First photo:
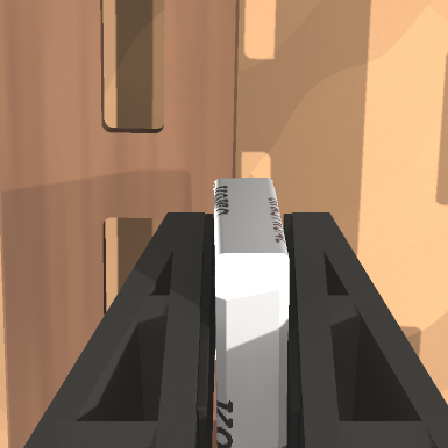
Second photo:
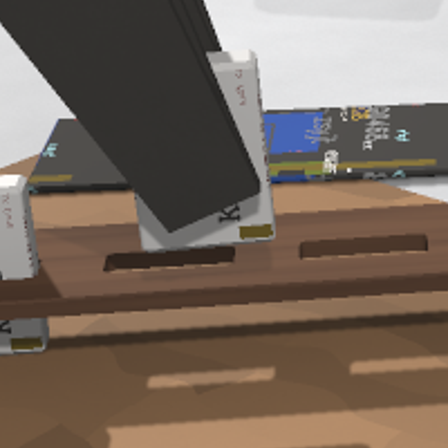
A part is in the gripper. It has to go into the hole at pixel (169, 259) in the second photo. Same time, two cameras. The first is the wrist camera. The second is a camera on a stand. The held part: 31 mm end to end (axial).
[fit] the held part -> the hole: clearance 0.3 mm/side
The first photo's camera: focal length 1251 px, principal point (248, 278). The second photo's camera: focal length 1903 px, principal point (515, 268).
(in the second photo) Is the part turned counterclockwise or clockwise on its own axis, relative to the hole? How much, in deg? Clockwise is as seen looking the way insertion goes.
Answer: counterclockwise, 1 deg
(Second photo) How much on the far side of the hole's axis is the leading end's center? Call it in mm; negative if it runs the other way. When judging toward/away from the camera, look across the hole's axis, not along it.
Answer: -15.1
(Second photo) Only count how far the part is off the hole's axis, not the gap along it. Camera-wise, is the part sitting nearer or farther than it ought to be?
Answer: nearer
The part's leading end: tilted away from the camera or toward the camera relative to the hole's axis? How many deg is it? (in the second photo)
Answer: away, 1 deg
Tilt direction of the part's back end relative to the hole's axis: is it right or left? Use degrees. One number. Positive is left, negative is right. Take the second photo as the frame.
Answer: 1
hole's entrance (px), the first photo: (133, 299)
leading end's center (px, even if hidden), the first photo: (243, 260)
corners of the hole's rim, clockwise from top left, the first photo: (102, 217), (163, 218), (163, 377), (104, 376)
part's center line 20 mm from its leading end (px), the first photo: (249, 318)
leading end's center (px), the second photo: (210, 240)
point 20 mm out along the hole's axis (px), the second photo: (157, 151)
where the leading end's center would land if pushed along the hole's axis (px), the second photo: (215, 291)
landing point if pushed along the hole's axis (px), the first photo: (243, 239)
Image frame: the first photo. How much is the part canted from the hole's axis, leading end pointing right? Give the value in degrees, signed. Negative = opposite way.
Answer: -2
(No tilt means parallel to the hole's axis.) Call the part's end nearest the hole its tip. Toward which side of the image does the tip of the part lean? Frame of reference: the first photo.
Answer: Left
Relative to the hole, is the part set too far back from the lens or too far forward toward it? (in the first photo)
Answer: Too far forward toward the lens, 10.1 mm.
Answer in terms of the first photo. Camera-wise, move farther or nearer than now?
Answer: Farther
